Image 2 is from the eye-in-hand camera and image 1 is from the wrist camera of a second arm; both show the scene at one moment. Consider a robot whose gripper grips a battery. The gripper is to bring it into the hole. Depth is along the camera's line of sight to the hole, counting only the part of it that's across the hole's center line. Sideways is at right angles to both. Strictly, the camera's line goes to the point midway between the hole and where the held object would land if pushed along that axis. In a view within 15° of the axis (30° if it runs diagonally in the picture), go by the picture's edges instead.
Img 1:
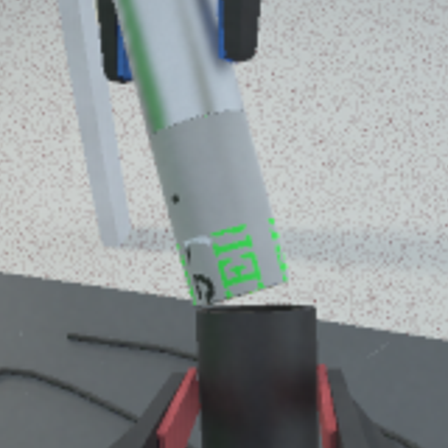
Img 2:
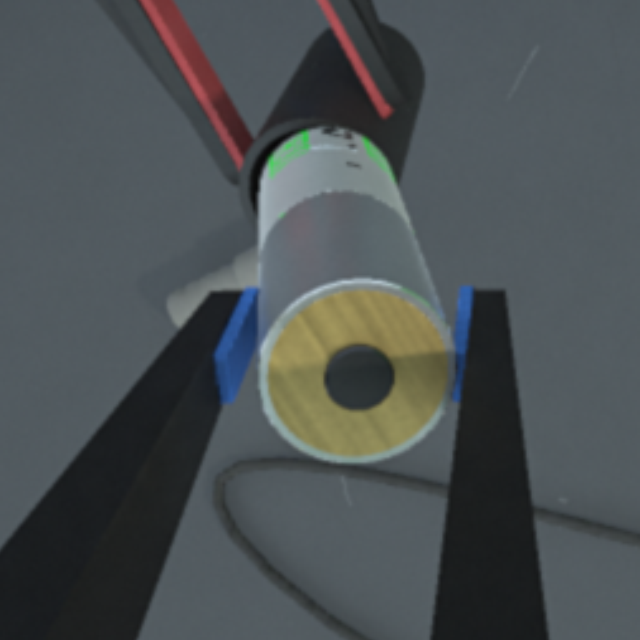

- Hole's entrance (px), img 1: (255, 308)
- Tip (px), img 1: (242, 293)
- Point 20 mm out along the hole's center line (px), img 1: (253, 212)
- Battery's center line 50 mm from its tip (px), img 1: (181, 66)
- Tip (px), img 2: (327, 191)
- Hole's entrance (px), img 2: (316, 191)
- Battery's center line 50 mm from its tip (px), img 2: (347, 306)
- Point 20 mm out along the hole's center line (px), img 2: (294, 245)
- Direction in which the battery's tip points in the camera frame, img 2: [-0.19, -0.28, 0.94]
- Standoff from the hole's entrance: 3.1 mm
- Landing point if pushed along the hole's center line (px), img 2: (330, 184)
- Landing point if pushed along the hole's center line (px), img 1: (242, 308)
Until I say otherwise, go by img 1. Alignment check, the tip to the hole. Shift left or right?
Right
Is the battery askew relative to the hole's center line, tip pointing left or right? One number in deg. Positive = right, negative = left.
+14
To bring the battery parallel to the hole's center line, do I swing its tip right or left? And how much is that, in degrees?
Left, 14 degrees
